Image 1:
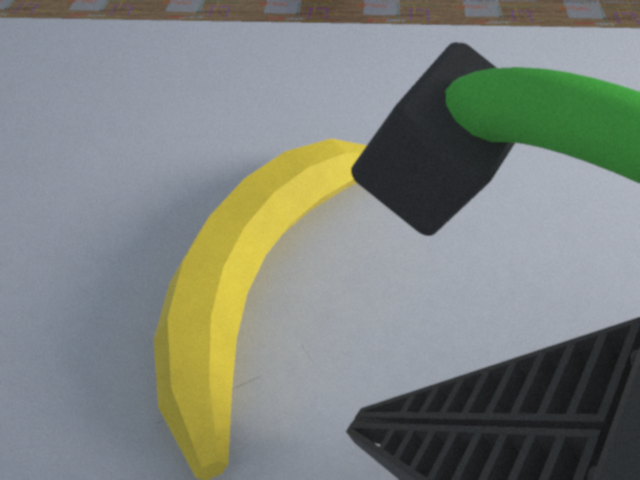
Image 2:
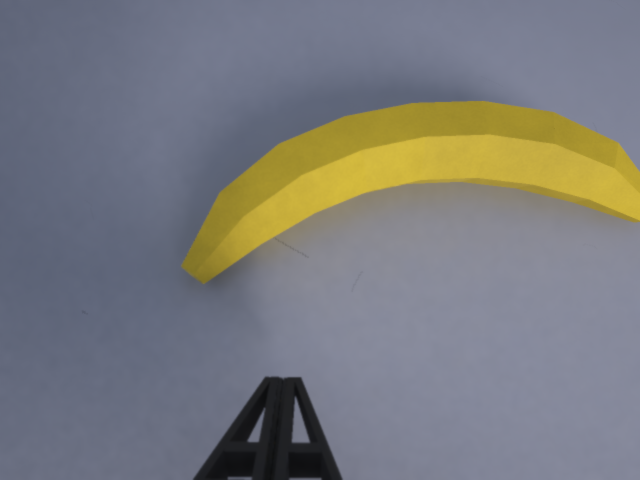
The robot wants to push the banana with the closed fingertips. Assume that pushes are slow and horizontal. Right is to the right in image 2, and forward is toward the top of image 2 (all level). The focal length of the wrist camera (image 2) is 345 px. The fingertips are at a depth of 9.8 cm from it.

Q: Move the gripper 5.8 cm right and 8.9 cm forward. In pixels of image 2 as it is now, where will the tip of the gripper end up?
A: [440, 140]

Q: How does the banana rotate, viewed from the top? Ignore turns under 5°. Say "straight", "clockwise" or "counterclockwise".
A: straight
